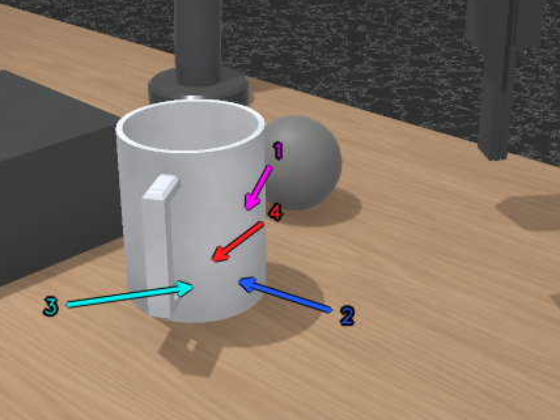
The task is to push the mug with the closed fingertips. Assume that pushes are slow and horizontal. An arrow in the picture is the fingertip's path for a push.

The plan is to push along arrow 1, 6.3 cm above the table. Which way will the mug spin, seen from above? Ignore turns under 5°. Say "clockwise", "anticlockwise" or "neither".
clockwise
